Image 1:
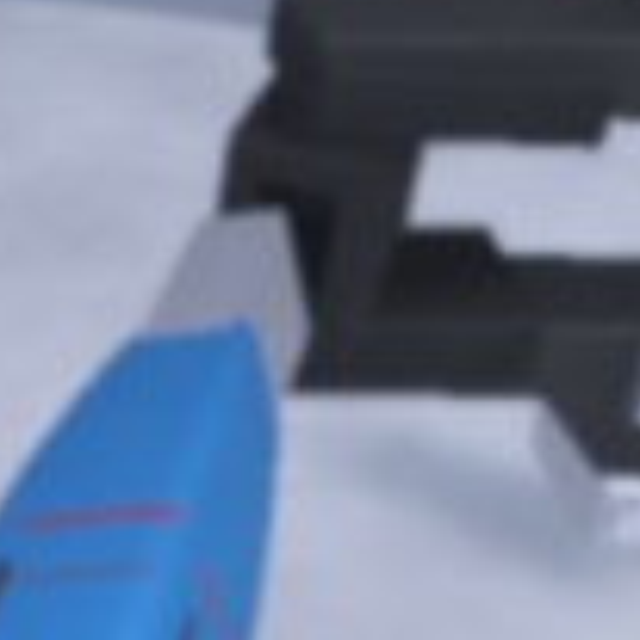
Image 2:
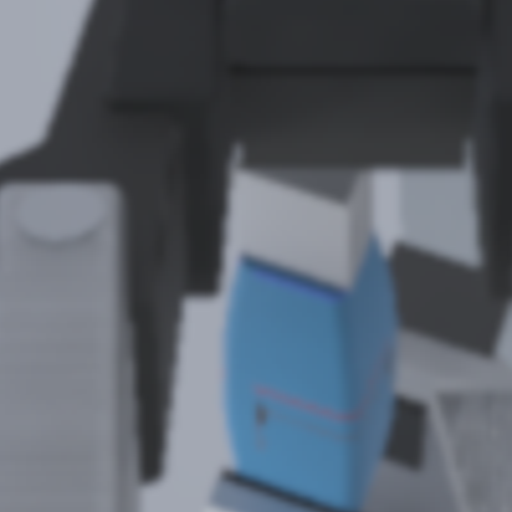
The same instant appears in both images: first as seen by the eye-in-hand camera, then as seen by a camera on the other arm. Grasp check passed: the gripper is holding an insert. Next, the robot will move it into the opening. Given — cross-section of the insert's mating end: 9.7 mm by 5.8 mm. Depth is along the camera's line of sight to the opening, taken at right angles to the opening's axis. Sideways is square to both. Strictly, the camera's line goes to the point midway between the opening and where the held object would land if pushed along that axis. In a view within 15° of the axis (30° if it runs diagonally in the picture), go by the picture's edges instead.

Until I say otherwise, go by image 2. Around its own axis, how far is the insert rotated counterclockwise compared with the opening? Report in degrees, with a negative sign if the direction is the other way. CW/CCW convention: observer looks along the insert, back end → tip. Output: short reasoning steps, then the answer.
Across its tip, its midline runs from [247, 140] to [359, 176]
Matched to the opening, that would run from [243, 158] to [362, 158]
So it's rolled about 20° counterclockwise
=> 20
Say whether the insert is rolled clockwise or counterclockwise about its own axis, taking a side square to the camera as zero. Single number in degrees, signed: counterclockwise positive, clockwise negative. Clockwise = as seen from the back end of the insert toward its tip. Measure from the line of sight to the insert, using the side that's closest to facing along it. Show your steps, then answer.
Across its tip, its midline runs from [247, 140] to [359, 176]
Square to the camera, that would run from [243, 161] to [362, 155]
So it's rolled about 23° counterclockwise
=> 23
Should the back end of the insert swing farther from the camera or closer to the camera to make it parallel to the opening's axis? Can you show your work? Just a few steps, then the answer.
Tip at [303, 158]
50 mm back along its center line: [311, 394]
If it were straight, that would be at [311, 369]
The difference has a component of 24.9 px closer to the camera
At about 9.88 px/mm, that's 24.9 / 9.88 = 2.5 mm
Its back end leans asin(2.5 / 50) = 3° that way, so its tip points farther from the camera
=> Farther
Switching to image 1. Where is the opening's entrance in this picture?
[289, 246]
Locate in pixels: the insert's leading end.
[255, 273]
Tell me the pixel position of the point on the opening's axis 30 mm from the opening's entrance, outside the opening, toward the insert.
[167, 475]
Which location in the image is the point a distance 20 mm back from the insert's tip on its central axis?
[183, 438]
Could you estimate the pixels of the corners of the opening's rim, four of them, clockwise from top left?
[259, 179], [341, 197], [318, 311], [239, 294]
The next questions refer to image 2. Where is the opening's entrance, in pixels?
[353, 95]
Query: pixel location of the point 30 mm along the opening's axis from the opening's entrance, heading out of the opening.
[352, 251]
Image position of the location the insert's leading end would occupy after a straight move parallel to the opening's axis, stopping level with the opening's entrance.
[300, 94]
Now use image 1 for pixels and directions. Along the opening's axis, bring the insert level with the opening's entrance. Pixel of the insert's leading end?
[296, 202]
